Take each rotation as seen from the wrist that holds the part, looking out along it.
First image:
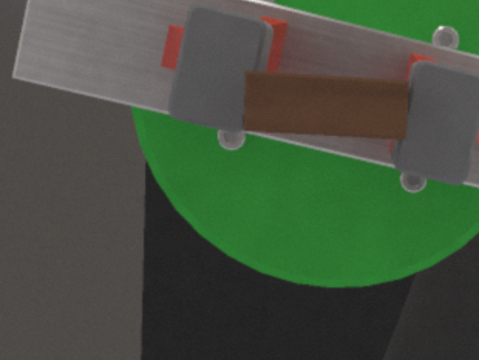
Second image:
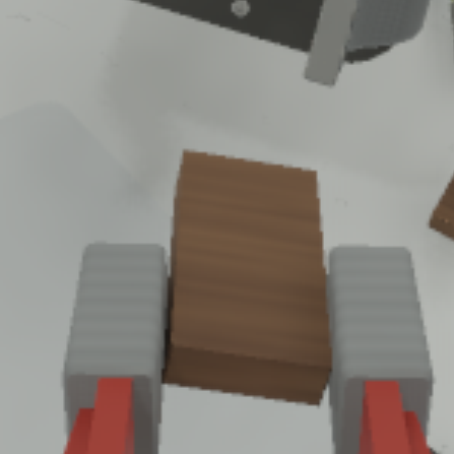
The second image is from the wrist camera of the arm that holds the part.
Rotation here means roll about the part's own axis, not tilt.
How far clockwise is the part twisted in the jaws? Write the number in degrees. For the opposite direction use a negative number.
10
